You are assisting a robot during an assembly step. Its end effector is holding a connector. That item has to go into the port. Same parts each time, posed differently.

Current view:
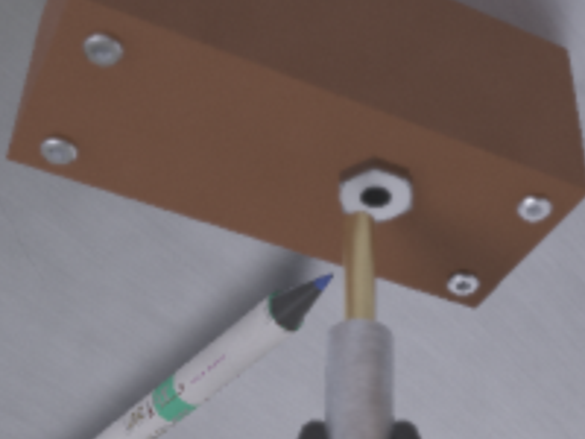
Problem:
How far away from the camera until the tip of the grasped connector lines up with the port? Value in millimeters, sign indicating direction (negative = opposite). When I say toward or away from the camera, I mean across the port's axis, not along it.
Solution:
0.3
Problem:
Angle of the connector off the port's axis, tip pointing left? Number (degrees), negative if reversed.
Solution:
0
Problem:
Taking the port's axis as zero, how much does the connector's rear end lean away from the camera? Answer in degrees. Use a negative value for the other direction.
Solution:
5
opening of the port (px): (375, 196)
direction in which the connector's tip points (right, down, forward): [-0.01, -0.85, 0.53]

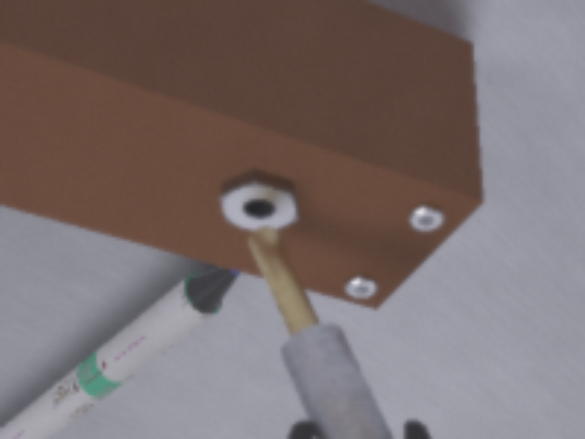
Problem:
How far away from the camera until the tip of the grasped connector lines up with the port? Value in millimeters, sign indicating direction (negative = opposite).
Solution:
-2.9
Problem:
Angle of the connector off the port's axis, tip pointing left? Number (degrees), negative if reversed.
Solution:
22
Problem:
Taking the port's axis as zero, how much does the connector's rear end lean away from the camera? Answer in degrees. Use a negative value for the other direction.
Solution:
-3
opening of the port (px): (259, 208)
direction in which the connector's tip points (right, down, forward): [-0.39, -0.77, 0.50]

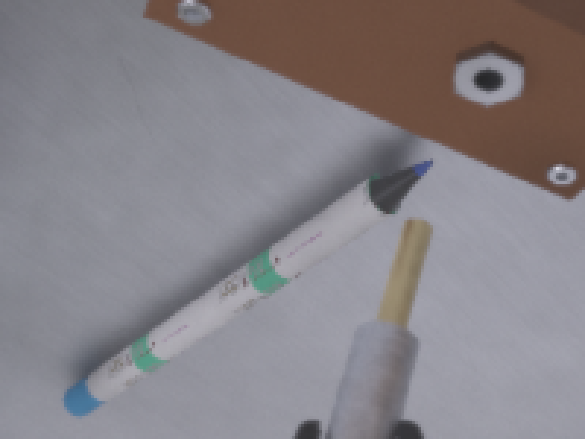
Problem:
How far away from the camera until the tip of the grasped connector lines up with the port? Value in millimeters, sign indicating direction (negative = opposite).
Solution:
-3.2
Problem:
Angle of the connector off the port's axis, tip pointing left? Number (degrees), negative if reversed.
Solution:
-8
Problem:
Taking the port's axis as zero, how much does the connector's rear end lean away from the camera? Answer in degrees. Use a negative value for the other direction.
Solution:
-1
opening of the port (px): (488, 80)
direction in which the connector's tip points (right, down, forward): [0.23, -0.81, 0.53]

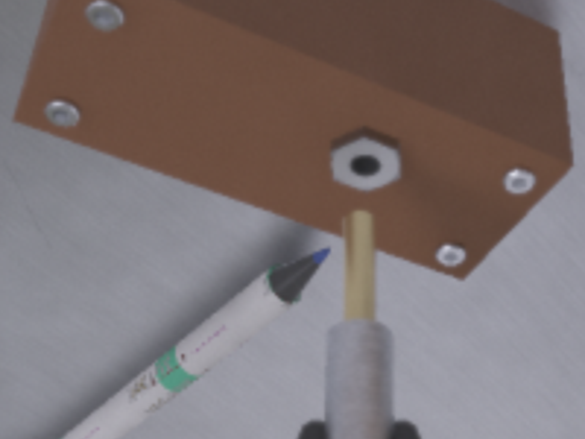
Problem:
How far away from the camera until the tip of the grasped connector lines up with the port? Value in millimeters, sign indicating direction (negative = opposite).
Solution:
2.3
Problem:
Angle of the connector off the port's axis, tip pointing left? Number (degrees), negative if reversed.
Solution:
2
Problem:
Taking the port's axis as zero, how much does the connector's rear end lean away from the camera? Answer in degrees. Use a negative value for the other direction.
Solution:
5
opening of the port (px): (365, 165)
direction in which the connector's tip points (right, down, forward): [-0.01, -0.85, 0.53]

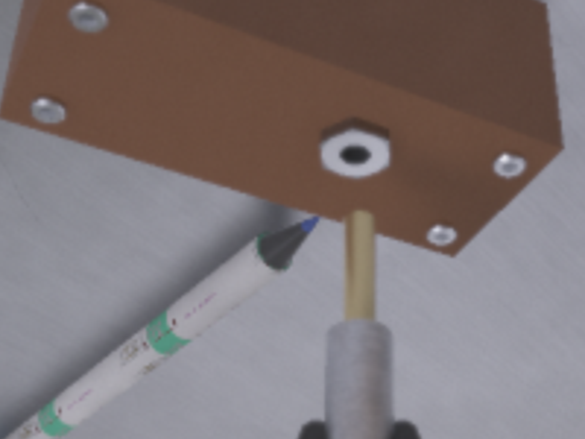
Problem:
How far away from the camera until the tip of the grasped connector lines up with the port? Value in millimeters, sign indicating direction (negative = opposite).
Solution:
1.9
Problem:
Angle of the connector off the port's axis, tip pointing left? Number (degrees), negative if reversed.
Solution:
0
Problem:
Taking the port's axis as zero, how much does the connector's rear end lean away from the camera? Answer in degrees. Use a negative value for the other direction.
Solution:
0
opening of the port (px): (355, 154)
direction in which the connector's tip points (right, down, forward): [-0.01, -0.85, 0.53]

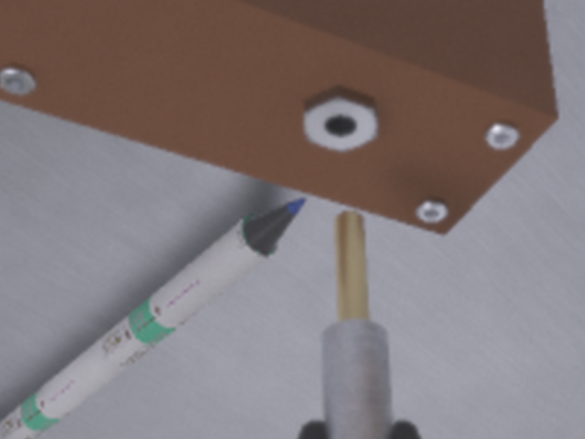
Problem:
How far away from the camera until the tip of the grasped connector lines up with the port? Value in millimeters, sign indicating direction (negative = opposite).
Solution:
-5.7
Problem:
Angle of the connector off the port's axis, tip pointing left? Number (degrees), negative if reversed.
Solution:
2
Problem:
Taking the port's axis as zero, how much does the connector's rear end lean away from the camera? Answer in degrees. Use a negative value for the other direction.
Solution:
0
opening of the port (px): (340, 125)
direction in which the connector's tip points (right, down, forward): [-0.05, -0.84, 0.53]

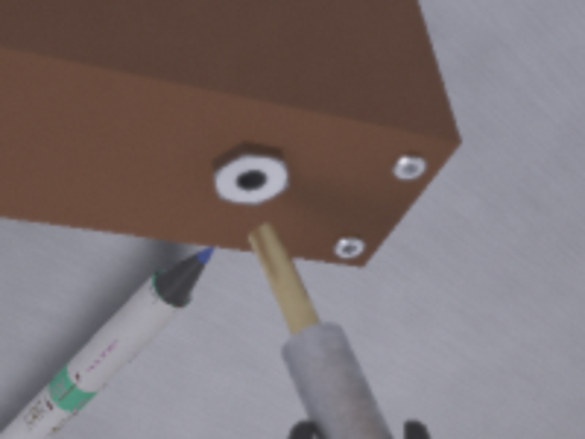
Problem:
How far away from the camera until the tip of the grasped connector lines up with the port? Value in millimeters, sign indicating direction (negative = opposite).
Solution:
-1.4
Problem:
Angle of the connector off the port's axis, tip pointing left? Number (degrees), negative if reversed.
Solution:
11
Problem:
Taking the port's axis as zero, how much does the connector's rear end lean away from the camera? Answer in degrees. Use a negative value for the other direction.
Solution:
0
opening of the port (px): (251, 180)
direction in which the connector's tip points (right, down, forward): [-0.38, -0.78, 0.49]

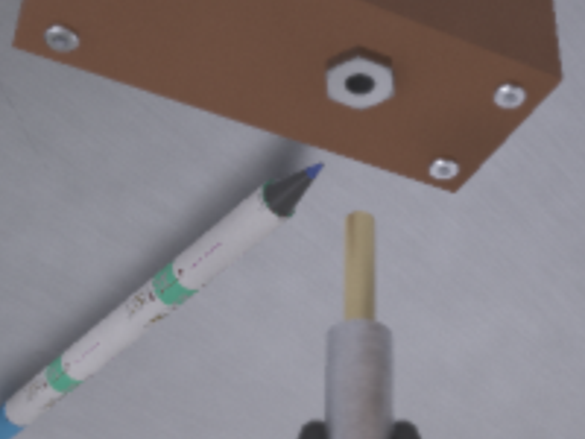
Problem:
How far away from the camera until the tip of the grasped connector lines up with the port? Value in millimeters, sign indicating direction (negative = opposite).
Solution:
0.0
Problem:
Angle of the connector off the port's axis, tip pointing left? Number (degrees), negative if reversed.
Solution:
0
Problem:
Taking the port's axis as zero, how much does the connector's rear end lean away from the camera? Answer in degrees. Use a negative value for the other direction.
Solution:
0
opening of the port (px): (359, 84)
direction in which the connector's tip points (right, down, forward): [-0.01, -0.85, 0.53]
